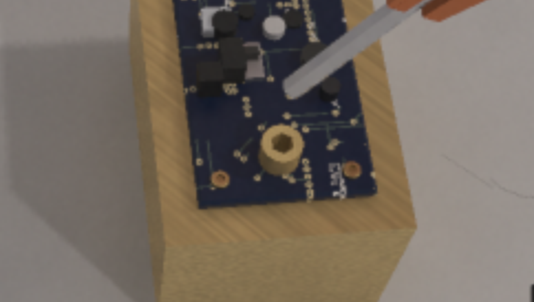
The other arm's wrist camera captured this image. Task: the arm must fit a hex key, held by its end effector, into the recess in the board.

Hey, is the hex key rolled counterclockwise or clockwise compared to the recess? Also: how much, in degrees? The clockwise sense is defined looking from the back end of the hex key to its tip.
clockwise, 1°

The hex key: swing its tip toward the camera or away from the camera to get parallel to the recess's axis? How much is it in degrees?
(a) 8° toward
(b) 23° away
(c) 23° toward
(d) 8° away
d

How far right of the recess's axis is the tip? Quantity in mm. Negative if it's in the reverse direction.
-1

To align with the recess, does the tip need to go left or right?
right

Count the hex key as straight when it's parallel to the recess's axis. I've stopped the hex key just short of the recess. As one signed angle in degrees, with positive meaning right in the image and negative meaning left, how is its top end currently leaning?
28°

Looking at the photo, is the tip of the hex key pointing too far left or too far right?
It's pointing too far left.

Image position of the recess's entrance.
(282, 143)

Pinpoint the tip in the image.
(291, 89)

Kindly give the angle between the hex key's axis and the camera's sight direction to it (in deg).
47°

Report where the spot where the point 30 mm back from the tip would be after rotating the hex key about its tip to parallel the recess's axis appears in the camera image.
(312, 7)

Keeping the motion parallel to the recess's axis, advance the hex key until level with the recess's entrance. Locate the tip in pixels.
(277, 144)
